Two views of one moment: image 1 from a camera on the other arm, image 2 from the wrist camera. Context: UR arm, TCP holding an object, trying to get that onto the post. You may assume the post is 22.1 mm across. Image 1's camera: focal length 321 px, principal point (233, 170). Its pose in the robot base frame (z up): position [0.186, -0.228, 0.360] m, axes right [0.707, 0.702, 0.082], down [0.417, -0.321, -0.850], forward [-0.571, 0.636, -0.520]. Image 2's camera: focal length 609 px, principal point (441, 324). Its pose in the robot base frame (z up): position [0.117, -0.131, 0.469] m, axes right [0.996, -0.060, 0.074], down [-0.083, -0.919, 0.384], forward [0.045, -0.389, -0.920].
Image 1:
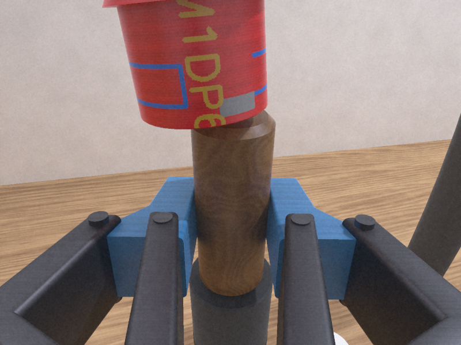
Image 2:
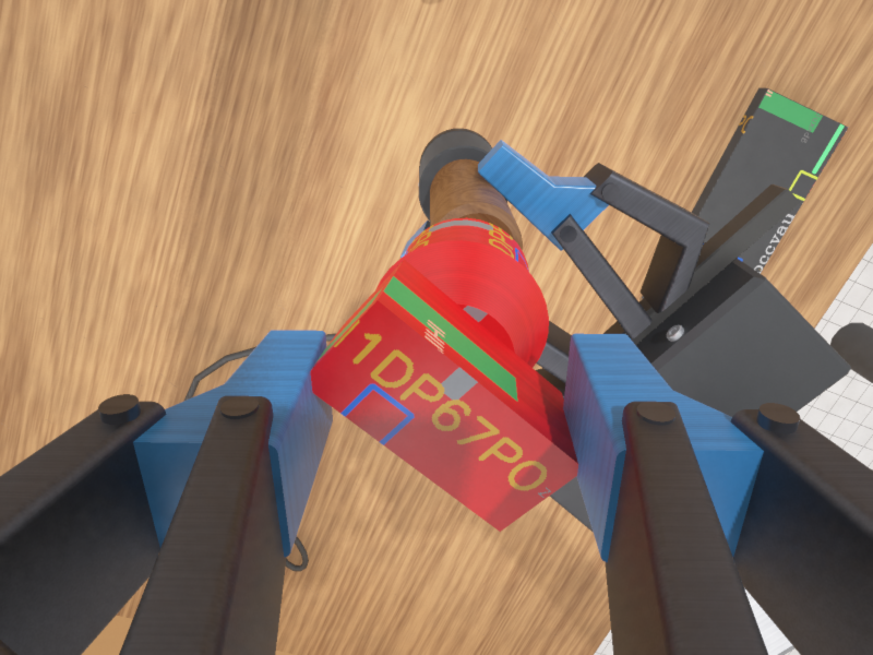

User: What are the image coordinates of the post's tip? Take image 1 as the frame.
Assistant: (233, 114)
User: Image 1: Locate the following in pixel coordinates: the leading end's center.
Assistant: (204, 107)
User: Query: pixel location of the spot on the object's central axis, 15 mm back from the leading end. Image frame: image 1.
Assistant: (196, 43)
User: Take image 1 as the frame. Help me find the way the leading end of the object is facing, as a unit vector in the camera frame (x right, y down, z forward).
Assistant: [0.08, 0.88, 0.46]
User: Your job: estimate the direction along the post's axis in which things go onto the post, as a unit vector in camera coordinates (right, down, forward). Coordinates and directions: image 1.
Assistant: [-0.01, 0.86, 0.51]
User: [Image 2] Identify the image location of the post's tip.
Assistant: (477, 250)
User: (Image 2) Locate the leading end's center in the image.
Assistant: (464, 280)
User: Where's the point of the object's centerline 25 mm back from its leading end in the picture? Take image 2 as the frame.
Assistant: (457, 328)
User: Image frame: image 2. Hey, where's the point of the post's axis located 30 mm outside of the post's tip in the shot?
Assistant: (488, 300)
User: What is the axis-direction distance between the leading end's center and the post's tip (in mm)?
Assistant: 2.5
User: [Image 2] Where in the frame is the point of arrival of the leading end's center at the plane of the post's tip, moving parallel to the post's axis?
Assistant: (463, 276)
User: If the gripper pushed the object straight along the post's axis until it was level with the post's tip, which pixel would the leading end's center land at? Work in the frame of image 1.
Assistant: (205, 117)
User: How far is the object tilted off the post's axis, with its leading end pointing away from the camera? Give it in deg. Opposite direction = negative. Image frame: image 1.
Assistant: -4
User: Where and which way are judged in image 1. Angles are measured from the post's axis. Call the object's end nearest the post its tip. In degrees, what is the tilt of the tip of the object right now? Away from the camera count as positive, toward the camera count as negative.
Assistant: -4°
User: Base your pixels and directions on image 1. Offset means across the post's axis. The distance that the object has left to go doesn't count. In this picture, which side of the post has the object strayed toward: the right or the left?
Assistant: It has strayed toward the left.
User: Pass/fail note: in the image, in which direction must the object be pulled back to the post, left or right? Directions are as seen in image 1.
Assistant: Right
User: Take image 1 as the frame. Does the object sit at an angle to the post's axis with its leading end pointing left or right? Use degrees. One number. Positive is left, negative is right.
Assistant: -5
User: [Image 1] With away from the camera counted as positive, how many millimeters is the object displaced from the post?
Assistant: -1.9 mm
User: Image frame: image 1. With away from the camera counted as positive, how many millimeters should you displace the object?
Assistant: 1.9 mm
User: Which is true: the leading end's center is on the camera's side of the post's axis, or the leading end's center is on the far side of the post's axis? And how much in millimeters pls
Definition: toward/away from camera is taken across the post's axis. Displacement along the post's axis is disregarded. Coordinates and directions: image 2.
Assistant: 5.9 mm to the far side
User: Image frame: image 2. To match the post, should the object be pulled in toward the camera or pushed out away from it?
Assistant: Pulled in
